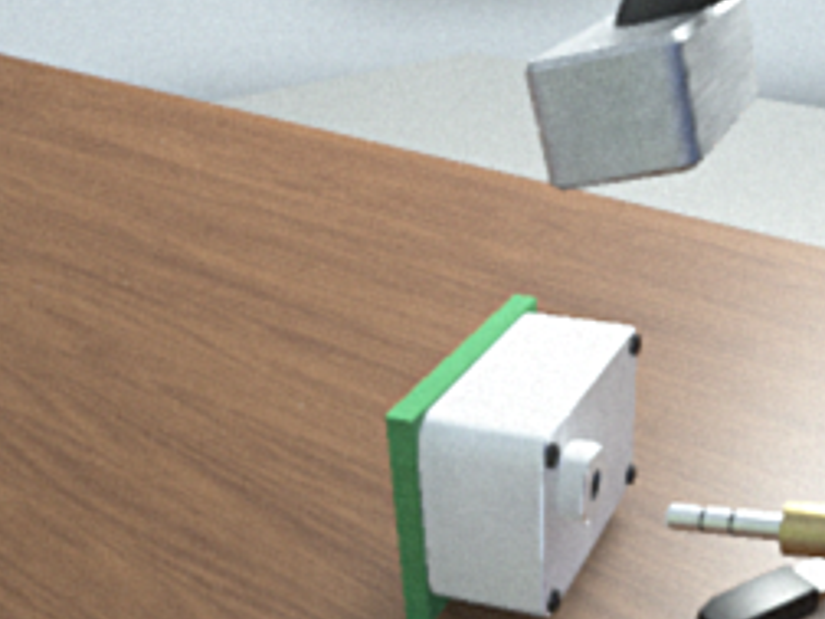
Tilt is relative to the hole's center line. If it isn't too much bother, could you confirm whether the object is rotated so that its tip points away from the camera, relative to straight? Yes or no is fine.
Yes
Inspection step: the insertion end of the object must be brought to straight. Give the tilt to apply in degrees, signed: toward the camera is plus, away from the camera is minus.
8°
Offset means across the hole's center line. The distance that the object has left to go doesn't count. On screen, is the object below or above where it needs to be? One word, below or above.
below
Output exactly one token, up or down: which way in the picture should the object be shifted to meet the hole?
up
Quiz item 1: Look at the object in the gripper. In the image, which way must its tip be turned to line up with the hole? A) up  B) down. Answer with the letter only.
A
